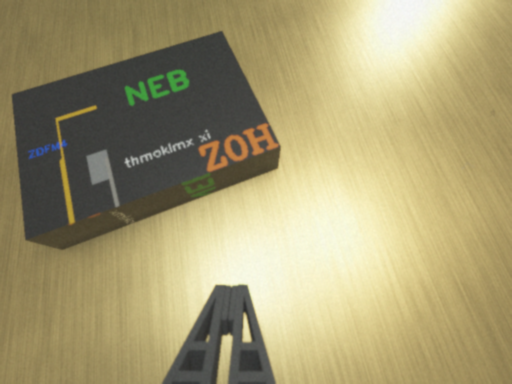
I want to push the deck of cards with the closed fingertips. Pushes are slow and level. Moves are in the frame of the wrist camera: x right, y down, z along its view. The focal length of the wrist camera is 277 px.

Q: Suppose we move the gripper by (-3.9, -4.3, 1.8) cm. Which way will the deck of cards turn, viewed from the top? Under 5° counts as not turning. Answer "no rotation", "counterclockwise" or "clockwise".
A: clockwise

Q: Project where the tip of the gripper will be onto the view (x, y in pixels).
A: (141, 171)

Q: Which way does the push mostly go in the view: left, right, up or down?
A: up

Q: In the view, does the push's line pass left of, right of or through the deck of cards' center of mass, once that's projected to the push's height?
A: Left of it
